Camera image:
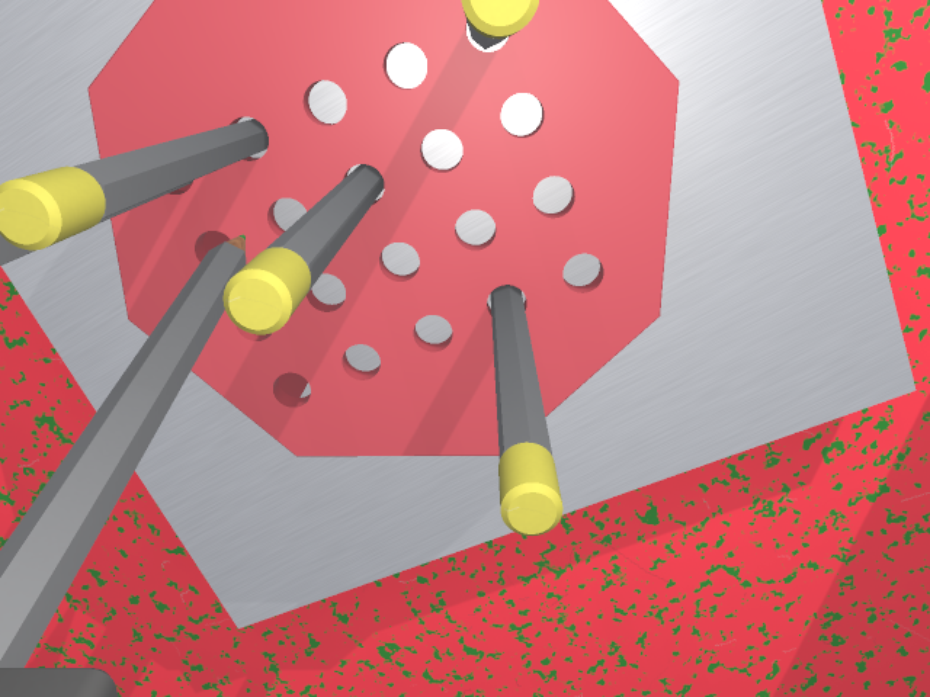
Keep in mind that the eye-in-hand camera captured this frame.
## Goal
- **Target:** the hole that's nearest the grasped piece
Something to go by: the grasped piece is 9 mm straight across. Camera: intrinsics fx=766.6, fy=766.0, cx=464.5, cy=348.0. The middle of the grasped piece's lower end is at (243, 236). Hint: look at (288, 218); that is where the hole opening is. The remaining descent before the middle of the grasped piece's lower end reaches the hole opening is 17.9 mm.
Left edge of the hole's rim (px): (267, 218)
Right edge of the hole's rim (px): (308, 218)
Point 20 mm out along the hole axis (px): (268, 235)
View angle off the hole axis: 18 degrees
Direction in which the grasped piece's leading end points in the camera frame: [0.00, -0.52, 0.86]
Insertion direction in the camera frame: [0.02, -0.35, 0.94]
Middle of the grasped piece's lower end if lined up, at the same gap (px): (270, 233)
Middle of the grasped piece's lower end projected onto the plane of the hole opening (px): (263, 221)

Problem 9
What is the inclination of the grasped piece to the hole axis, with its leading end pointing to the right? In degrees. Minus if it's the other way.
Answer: -1

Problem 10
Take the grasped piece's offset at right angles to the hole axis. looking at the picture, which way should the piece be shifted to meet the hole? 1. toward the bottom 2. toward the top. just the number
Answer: 2

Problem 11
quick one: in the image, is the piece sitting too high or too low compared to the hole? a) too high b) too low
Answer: b

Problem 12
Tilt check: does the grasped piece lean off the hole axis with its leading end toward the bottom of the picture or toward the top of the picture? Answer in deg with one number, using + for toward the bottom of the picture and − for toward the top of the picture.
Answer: -11

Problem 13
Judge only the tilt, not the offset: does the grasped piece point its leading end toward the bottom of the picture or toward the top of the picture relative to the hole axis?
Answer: Up
